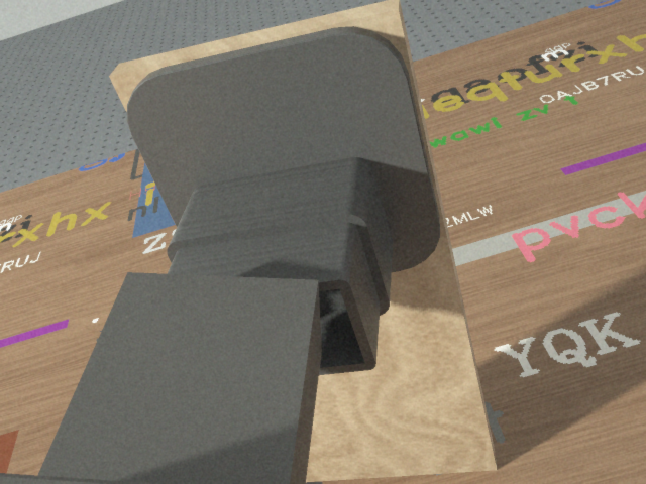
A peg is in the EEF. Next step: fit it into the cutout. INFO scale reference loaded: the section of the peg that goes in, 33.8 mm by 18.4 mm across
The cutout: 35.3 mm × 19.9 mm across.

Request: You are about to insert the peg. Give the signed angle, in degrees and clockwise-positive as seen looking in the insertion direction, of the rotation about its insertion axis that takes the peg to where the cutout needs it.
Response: -14°

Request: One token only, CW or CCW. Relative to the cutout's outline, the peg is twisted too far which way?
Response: CW

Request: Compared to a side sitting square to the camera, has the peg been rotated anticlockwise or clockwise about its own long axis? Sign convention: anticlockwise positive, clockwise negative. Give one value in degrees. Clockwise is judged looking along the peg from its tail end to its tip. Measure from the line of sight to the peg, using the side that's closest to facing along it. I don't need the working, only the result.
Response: 17

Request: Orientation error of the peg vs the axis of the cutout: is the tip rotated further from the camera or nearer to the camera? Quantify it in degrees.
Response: 2° nearer

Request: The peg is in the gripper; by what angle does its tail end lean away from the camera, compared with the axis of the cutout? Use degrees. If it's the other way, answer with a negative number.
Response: 2

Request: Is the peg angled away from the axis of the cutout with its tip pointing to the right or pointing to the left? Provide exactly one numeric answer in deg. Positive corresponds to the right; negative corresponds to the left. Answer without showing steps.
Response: -2

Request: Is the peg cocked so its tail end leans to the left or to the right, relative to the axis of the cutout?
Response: right

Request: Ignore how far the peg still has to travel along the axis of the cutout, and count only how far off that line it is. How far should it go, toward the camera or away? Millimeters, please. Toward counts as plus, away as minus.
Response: -8.1 mm

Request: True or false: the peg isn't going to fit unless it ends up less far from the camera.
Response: False
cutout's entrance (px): (265, 338)
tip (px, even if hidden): (229, 308)
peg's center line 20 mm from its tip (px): (205, 396)
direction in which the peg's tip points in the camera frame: [0.09, -0.65, 0.76]
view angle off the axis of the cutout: 47°
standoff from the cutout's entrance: 2.5 mm
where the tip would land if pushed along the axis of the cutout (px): (232, 298)
